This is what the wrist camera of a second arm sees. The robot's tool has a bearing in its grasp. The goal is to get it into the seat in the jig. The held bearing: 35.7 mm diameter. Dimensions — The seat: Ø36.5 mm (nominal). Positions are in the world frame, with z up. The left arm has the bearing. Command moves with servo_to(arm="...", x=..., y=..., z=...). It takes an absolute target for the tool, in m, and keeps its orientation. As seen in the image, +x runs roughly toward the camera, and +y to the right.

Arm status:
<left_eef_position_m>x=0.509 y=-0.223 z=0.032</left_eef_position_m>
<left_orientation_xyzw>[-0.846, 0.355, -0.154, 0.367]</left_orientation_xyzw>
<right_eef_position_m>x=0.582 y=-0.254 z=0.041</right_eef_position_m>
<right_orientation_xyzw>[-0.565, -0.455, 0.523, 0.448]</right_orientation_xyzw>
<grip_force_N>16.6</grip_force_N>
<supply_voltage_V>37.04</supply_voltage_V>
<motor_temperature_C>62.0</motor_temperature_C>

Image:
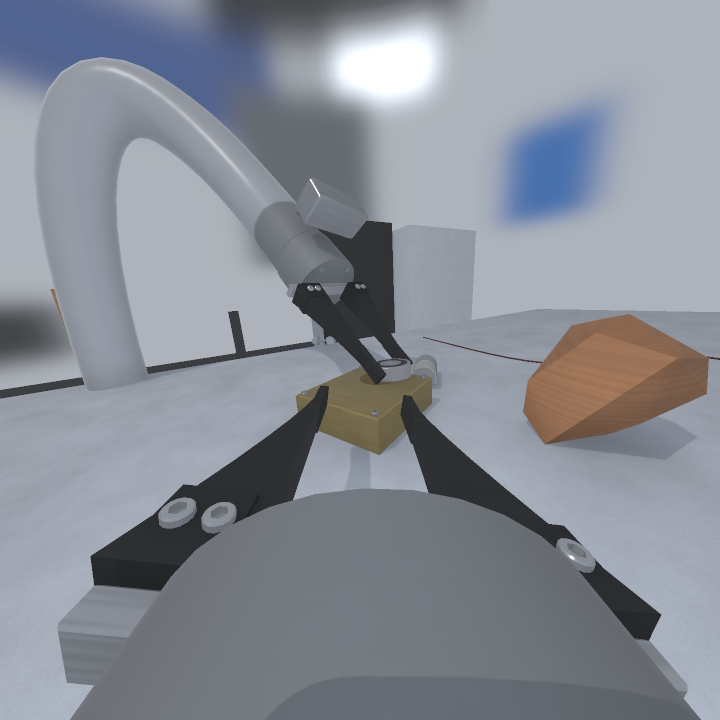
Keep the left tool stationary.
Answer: servo_to(arm="left", x=0.509, y=-0.223, z=0.032)
